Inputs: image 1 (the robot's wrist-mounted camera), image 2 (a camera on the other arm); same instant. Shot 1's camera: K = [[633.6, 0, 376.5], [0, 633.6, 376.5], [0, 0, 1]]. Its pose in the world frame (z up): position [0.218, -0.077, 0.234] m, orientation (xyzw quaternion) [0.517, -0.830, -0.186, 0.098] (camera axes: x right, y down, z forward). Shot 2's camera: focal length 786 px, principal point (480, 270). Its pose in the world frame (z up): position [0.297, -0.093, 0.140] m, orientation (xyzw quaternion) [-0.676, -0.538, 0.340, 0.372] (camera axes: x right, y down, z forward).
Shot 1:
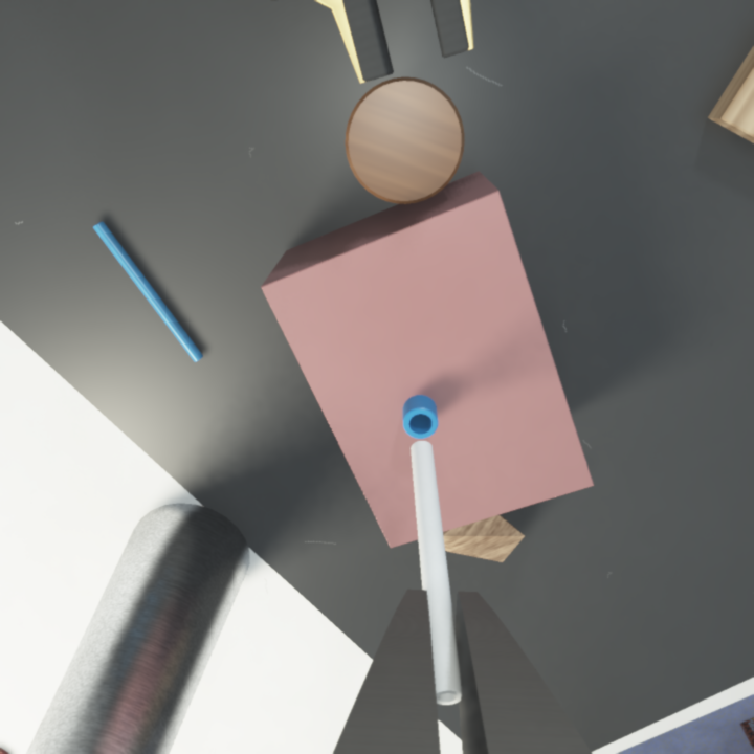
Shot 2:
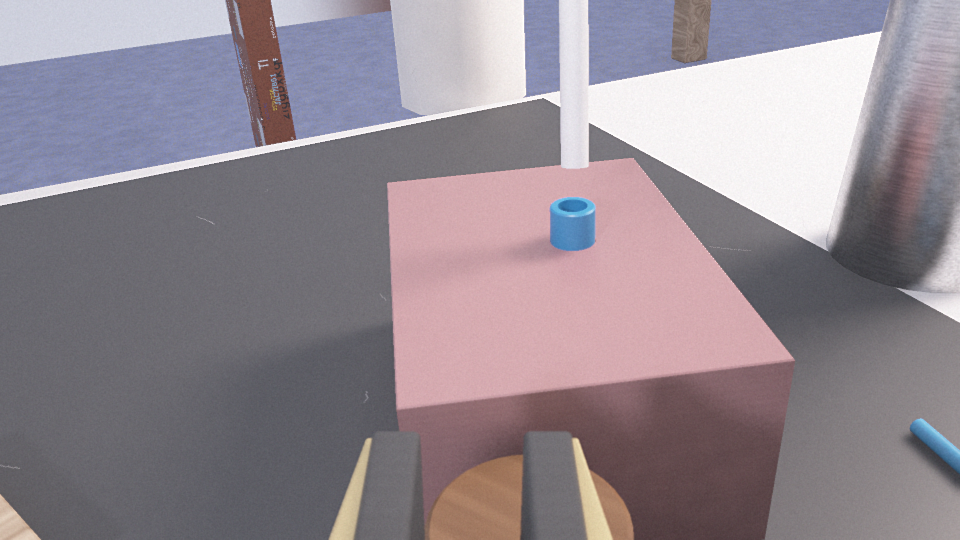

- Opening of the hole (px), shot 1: (420, 424)
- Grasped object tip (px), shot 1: (421, 448)
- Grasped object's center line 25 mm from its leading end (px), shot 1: (428, 512)
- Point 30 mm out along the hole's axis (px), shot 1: (424, 476)
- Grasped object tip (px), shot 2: (574, 166)
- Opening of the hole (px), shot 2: (572, 205)
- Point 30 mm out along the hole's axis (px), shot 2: (572, 84)
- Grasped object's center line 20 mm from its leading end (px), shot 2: (574, 81)
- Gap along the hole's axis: 0.9 cm
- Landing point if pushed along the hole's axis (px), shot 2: (574, 199)
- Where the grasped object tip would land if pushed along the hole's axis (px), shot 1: (420, 434)
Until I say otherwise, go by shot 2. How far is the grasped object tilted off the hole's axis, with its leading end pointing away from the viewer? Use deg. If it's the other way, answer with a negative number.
-14
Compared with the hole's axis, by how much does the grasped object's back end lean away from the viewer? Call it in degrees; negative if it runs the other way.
14
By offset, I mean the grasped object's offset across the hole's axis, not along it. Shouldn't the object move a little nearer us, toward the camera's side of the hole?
Yes
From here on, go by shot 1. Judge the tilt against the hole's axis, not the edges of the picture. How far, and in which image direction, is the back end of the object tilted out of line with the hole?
2° to the right
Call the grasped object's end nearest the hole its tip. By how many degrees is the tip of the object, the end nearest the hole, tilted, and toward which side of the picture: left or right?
2° to the left
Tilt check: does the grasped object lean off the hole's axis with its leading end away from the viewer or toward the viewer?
Toward
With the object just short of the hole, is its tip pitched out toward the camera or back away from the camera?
Out toward the camera
